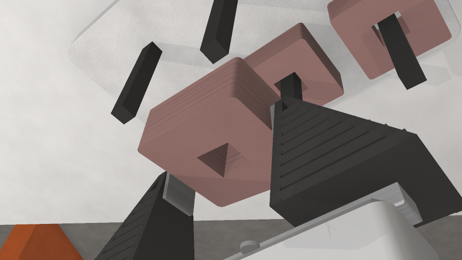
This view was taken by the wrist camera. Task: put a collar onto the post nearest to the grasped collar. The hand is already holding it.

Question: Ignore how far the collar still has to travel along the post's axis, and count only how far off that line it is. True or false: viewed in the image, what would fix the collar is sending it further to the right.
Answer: False
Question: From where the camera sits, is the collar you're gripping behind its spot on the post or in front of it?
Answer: Behind
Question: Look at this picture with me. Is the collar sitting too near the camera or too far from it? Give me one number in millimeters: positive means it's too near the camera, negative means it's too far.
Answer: -9 mm
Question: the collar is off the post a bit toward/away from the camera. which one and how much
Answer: away, 9 mm
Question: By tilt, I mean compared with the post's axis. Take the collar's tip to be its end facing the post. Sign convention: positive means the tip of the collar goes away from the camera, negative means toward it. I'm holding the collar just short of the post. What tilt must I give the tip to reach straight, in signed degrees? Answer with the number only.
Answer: 7
